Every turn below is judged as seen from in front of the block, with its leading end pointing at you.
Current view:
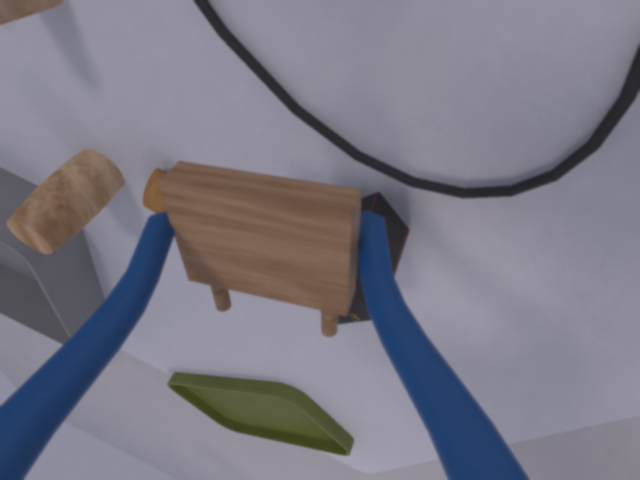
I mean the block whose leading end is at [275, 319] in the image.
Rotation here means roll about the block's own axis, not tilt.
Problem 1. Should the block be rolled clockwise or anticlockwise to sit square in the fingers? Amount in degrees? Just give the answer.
16° clockwise
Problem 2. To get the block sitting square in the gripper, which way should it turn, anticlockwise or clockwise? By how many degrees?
16° clockwise
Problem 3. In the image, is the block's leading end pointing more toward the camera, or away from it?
Away
